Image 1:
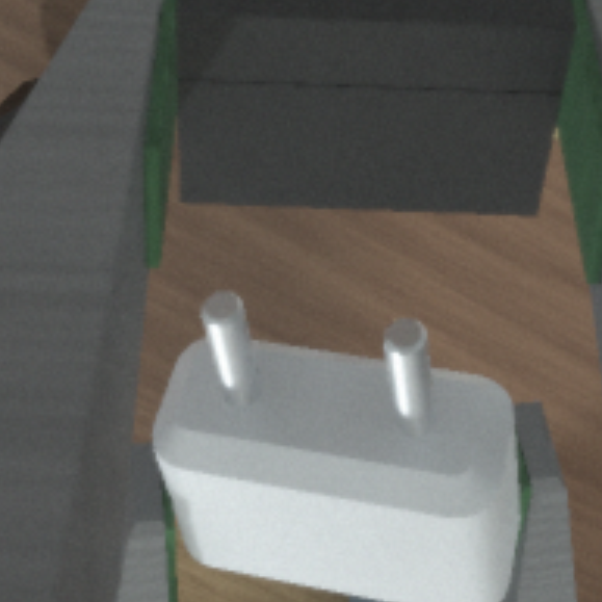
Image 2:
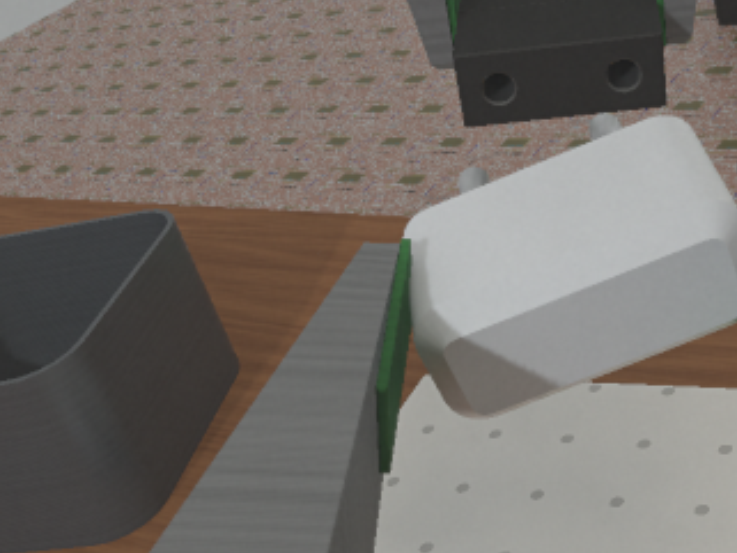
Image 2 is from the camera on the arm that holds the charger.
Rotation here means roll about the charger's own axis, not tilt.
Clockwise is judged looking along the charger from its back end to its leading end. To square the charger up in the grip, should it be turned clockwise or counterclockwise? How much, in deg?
clockwise, 23°

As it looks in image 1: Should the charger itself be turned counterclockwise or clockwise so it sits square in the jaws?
counterclockwise

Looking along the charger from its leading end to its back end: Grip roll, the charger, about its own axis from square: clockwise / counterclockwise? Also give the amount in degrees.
clockwise, 23°

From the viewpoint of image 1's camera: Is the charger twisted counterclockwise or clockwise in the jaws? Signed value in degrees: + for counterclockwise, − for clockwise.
-23
